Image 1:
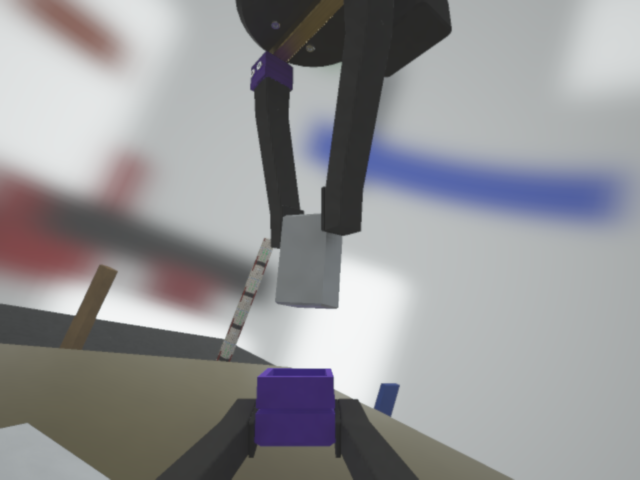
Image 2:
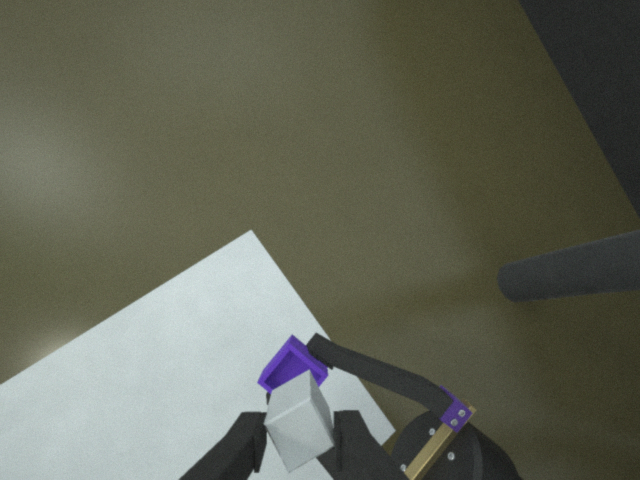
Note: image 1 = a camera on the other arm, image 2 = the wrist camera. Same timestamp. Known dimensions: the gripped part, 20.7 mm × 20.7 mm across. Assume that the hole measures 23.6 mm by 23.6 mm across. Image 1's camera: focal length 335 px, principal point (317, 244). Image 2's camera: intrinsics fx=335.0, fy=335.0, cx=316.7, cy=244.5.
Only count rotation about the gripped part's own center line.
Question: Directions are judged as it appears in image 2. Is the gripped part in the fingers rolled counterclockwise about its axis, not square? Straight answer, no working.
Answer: Yes
